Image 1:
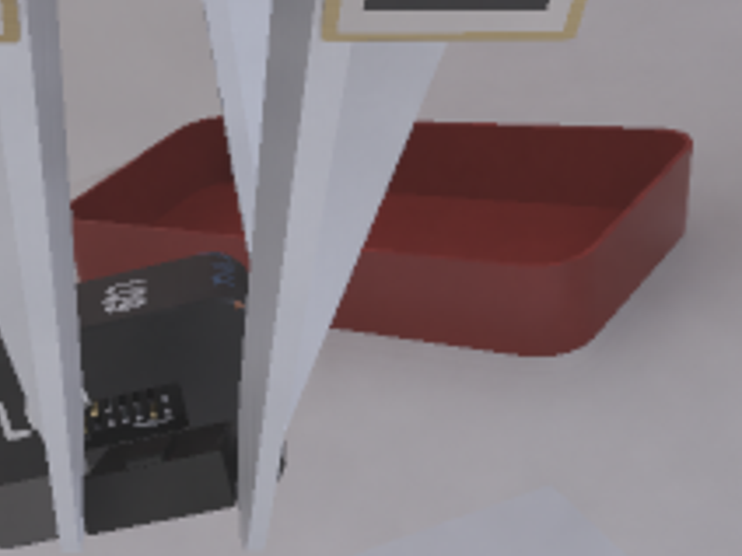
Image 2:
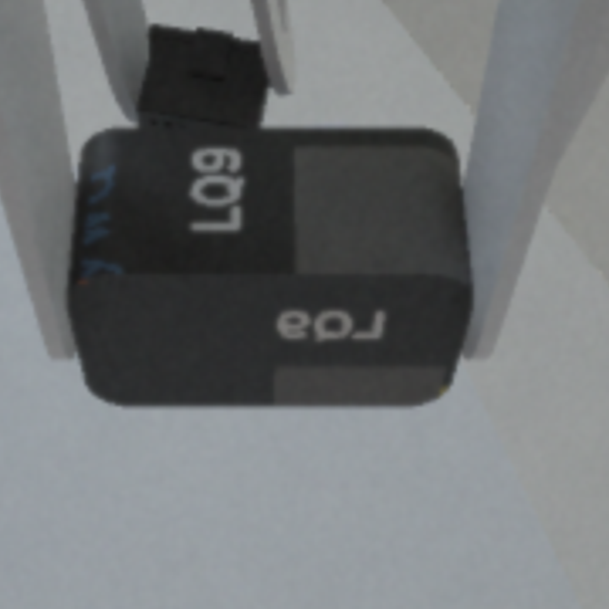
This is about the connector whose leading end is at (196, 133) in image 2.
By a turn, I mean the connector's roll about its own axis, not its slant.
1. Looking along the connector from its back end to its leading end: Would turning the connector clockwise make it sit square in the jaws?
yes

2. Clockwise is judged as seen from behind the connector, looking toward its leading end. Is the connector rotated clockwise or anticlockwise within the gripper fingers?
anticlockwise

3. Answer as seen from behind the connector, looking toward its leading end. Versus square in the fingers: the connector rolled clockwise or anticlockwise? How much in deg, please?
anticlockwise, 16 deg
